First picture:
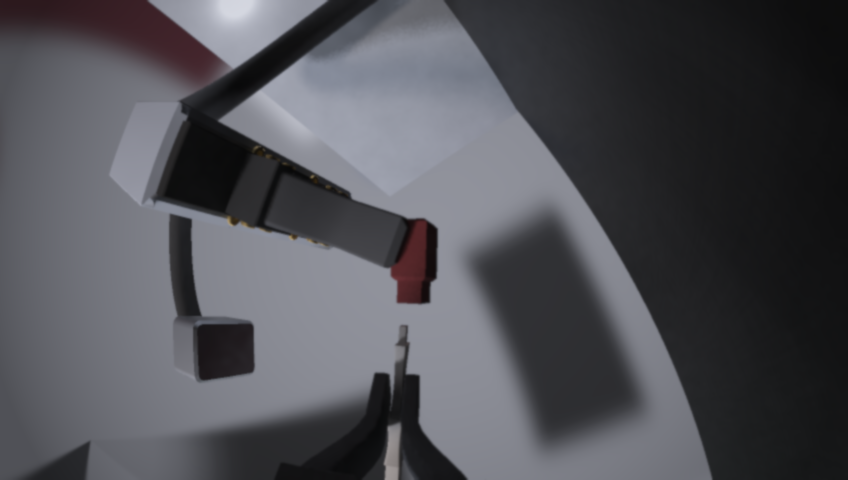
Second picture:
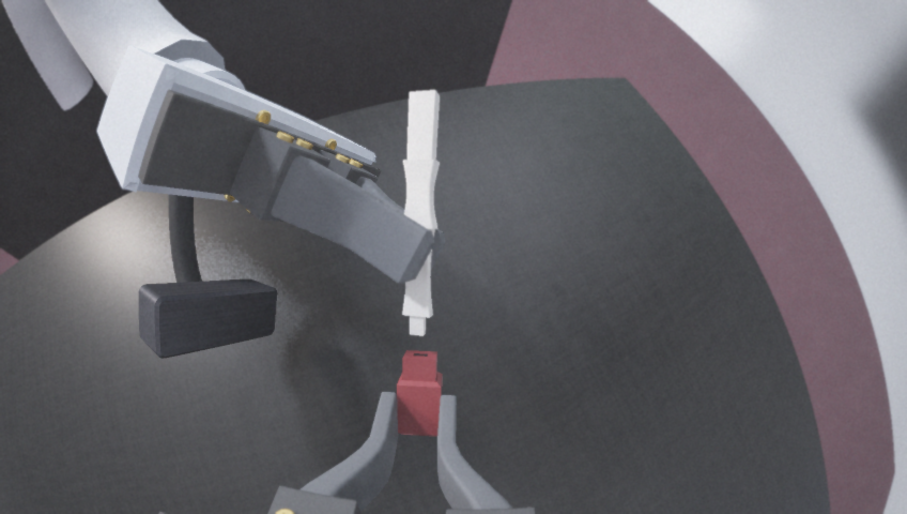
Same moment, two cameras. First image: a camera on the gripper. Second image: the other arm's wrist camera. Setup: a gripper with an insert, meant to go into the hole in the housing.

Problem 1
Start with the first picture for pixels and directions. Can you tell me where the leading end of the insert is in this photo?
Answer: (403, 325)

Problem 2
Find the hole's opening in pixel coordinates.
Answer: (413, 303)

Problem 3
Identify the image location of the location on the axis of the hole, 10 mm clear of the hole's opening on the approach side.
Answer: (413, 337)

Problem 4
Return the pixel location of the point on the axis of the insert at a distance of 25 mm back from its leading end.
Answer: (398, 404)

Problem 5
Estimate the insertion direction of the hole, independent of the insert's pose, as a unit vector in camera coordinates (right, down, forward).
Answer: [0.03, -0.99, 0.15]

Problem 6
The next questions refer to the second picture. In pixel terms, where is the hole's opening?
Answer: (420, 354)

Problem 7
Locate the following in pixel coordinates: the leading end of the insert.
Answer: (417, 334)

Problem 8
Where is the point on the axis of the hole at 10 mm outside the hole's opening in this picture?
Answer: (421, 320)

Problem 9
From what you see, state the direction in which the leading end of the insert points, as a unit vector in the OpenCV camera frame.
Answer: [-0.03, 1.00, 0.09]

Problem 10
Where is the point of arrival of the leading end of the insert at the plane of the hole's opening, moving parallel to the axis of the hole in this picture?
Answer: (417, 357)

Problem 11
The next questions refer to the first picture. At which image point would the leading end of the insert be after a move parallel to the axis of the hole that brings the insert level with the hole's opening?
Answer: (404, 302)

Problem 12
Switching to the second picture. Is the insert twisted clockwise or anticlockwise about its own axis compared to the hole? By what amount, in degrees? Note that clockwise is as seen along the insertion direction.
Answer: Clockwise, 11.1 degrees

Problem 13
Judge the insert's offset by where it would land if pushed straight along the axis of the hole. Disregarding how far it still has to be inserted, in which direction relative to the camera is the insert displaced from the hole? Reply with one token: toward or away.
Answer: toward

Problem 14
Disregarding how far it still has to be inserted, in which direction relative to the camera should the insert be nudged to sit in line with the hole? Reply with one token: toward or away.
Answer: away

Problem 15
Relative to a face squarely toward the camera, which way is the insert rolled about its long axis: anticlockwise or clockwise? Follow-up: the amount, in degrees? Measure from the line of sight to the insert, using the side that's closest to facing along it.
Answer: Hard to tell from this view: probably between 36.0 degrees clockwise and 0.0 degrees. I'd look again from closer, or from another side.

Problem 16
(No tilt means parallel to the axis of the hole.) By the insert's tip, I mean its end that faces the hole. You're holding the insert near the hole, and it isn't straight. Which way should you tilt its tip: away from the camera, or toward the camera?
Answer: toward

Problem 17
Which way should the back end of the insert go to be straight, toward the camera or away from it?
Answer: Away from the camera, by 3.1°.
